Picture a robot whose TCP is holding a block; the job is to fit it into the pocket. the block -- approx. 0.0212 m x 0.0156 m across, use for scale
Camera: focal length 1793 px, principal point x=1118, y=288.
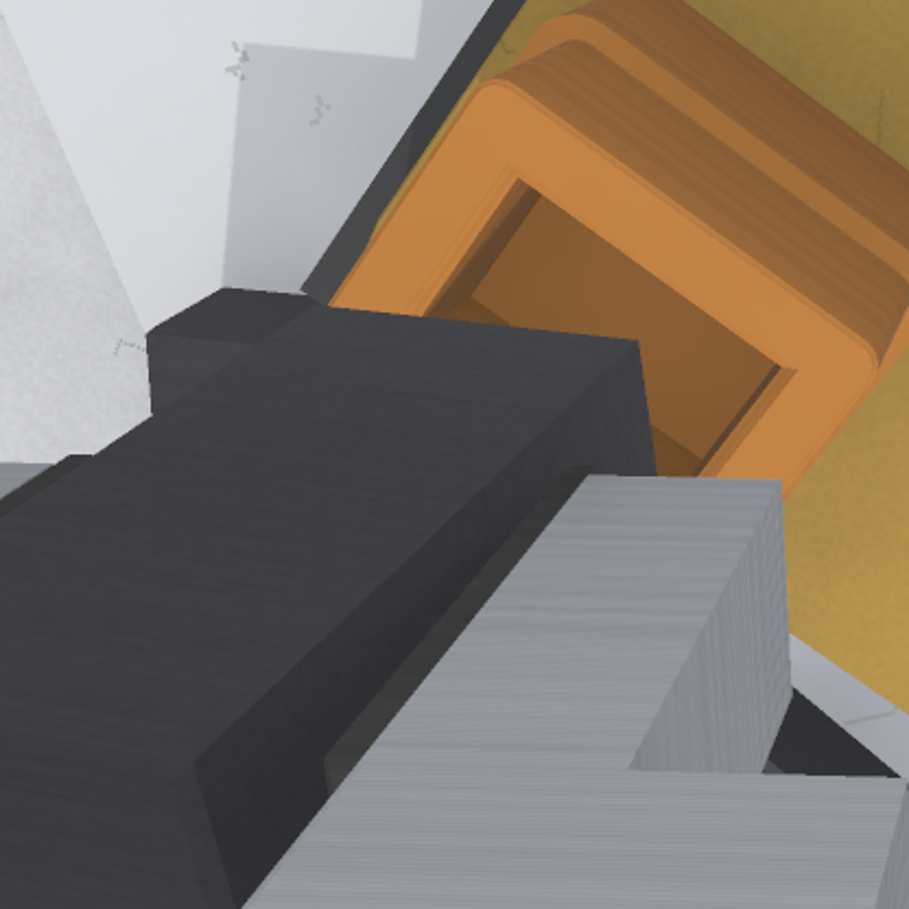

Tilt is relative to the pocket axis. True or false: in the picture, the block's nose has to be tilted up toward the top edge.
False
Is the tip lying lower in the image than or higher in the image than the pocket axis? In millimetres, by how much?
higher, 4.4 mm
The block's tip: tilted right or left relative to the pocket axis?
right
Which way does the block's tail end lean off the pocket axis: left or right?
left
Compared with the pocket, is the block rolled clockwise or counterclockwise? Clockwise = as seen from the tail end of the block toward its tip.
counterclockwise
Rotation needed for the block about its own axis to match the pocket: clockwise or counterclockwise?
clockwise
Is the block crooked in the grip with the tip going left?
no
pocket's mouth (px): x=581, y=367
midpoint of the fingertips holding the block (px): x=346, y=565
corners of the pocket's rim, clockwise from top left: x=513, y=180, x=779, y=371, x=646, y=543, x=385, y=363
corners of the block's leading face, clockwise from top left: x=333, y=311, x=634, y=344, x=664, y=552, x=378, y=512
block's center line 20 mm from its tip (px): x=288, y=625
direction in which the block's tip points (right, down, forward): [0.24, -0.42, 0.88]
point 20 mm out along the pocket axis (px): x=482, y=472
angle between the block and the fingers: 14.7 degrees
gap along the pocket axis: 24.1 mm
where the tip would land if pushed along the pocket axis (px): x=618, y=311
